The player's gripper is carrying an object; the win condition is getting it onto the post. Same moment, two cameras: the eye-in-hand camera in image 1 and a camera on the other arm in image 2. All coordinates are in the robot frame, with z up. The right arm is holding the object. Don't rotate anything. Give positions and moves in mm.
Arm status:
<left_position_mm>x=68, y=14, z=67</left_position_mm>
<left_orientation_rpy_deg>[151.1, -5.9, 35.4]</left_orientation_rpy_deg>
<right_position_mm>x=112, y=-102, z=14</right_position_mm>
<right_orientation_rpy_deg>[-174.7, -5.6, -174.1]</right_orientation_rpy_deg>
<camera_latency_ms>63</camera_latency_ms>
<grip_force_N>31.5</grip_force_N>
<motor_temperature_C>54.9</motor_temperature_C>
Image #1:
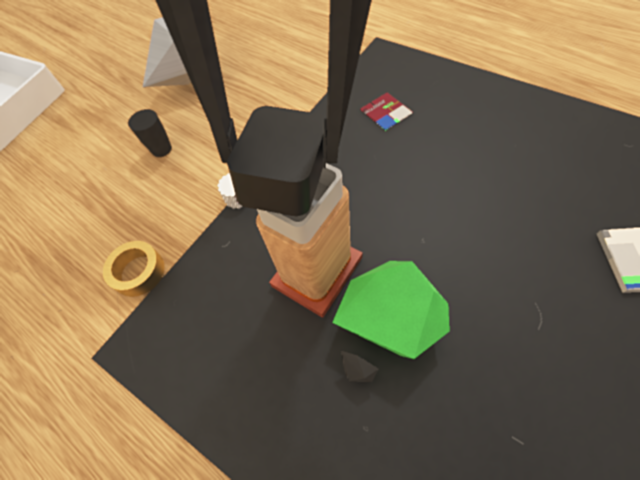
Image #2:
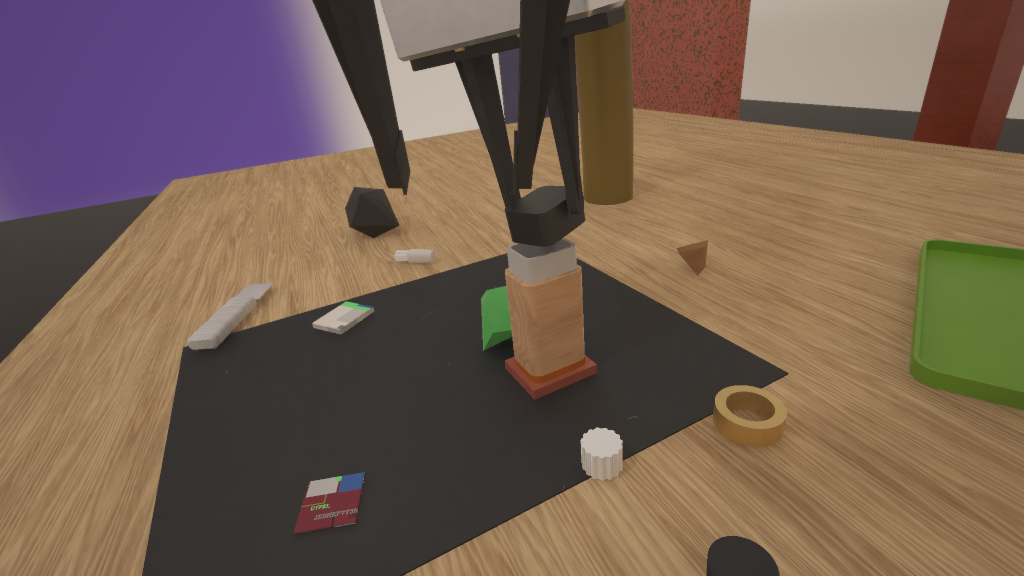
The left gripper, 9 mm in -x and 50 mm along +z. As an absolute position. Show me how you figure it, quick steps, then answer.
Now at x=68, y=14, z=67
Move by x=-9, y=0, z=50
x: 68 - 9 = 59
y: 14 + 0 = 14
z: 67 + 50 = 117
=> x=59, y=14, z=117
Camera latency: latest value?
63 ms
